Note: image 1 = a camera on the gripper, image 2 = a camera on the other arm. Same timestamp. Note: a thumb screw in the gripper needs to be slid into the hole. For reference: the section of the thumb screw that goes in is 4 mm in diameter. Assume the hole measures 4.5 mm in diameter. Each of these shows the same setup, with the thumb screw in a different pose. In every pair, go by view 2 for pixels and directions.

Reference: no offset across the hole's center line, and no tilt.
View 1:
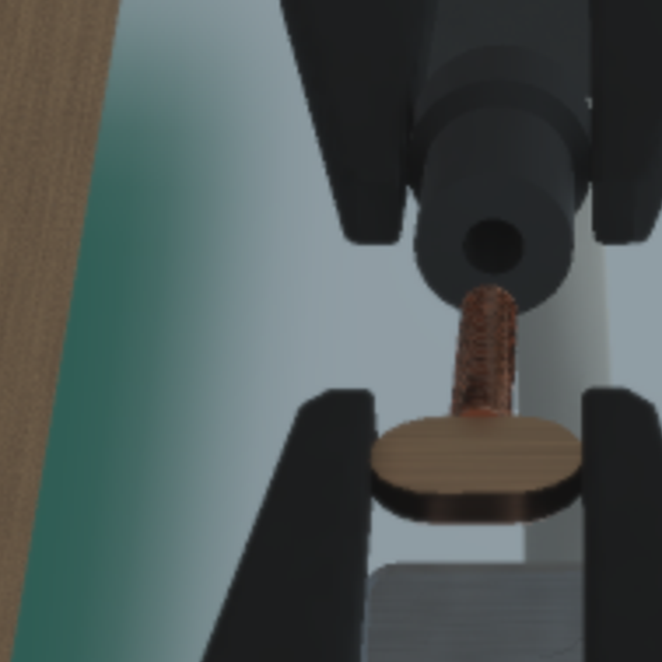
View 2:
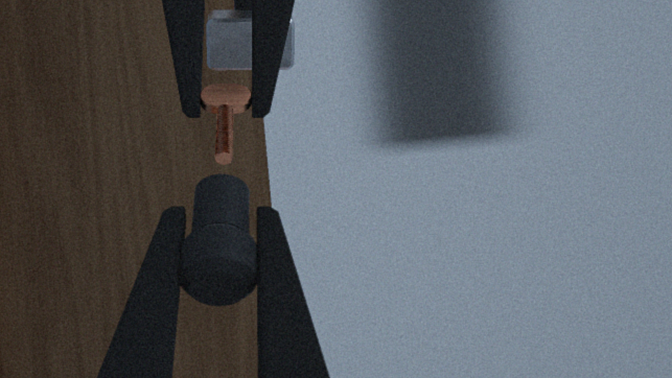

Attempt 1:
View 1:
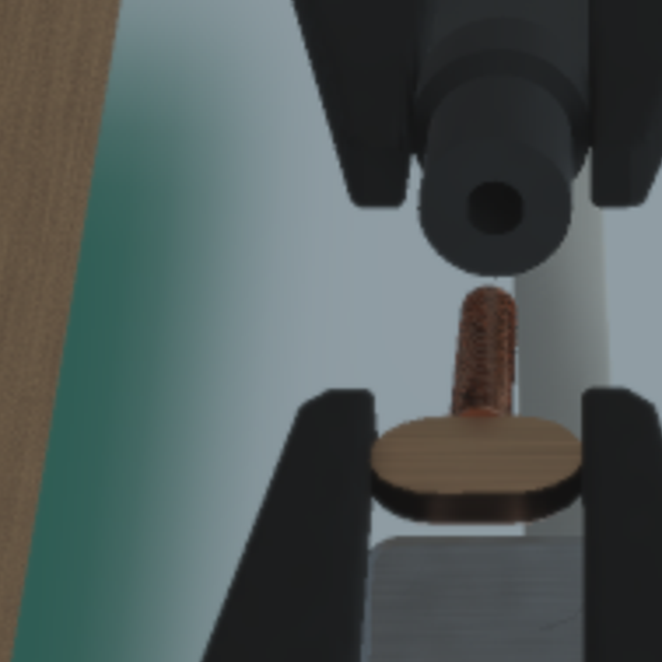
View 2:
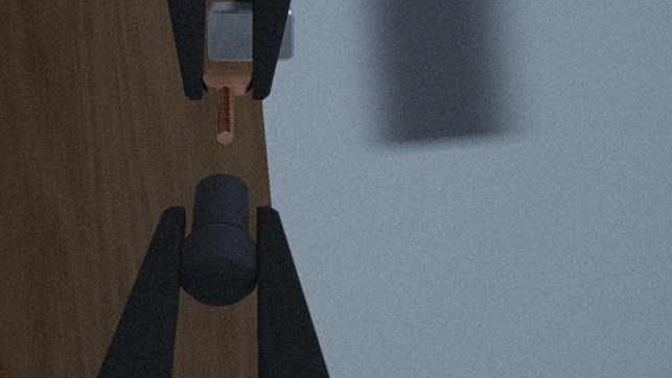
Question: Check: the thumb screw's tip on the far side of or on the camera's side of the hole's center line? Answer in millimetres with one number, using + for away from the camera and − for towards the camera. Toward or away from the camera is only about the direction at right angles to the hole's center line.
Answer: 0

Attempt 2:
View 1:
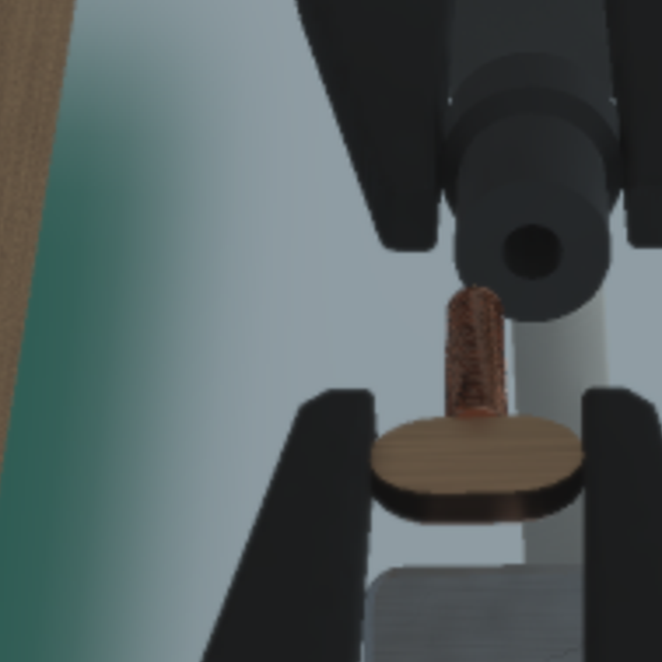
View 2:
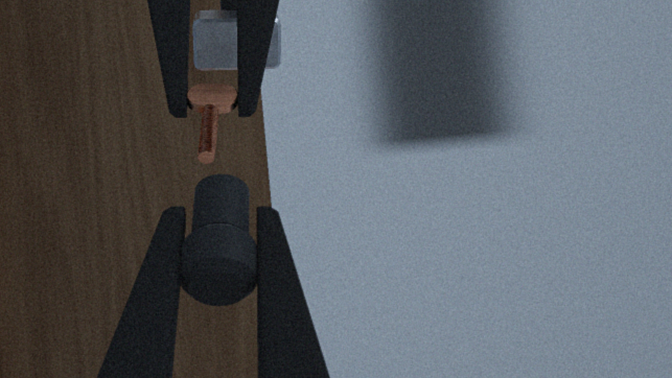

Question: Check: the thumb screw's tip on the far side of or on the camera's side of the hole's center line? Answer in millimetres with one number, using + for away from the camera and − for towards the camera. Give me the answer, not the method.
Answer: +1

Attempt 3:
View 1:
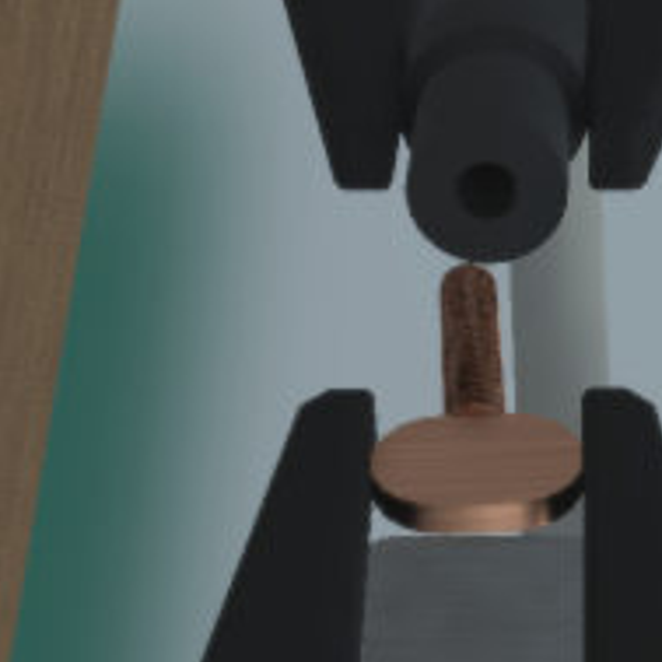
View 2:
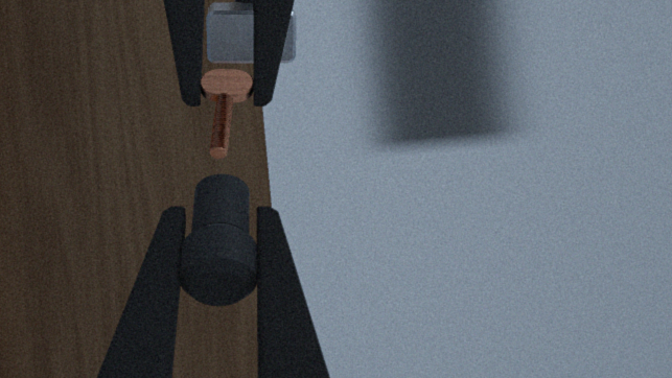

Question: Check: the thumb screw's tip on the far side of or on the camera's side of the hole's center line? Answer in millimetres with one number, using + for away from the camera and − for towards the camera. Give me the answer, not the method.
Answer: -3

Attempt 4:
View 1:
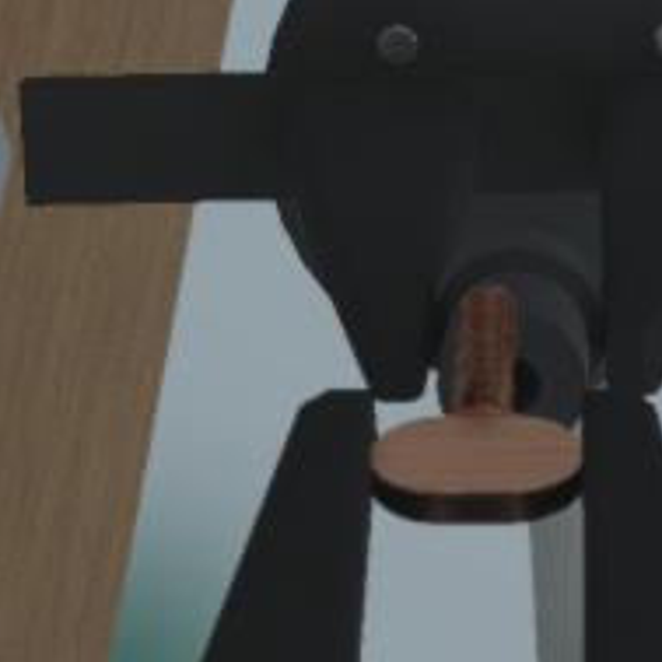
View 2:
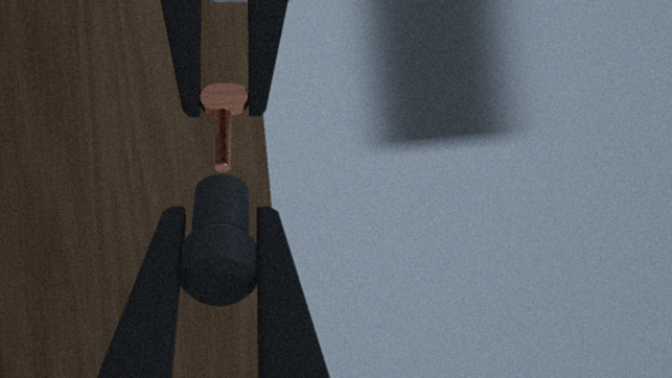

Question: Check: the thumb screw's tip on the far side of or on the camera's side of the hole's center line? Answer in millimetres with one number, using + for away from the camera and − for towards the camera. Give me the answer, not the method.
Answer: +11

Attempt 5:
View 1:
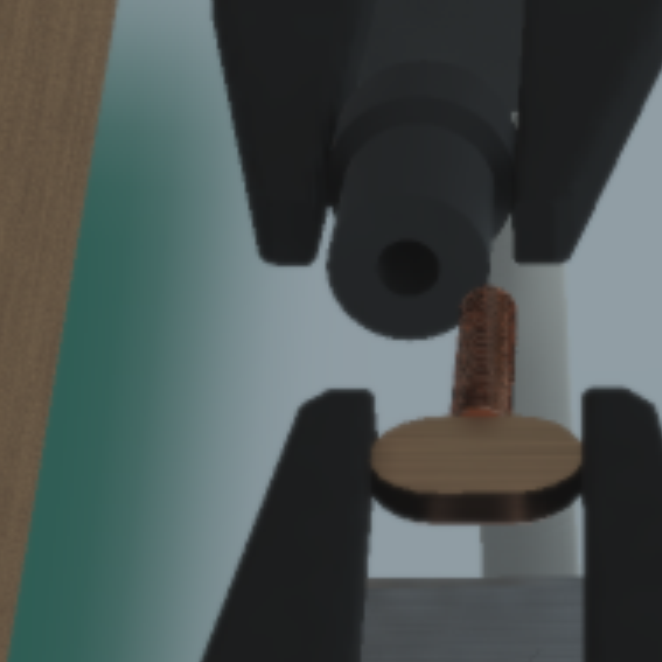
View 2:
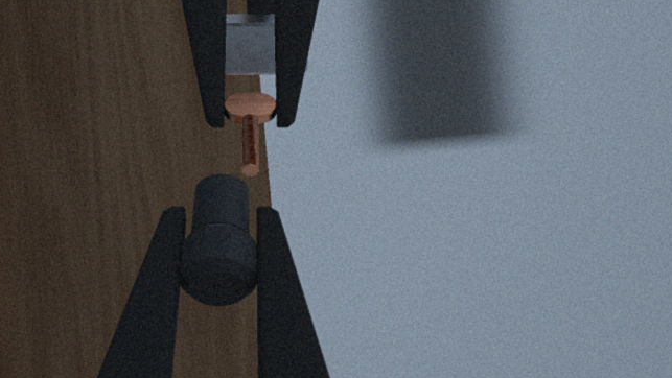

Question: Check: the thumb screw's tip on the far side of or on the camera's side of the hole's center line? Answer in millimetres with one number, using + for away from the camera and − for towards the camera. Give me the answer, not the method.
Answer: 0
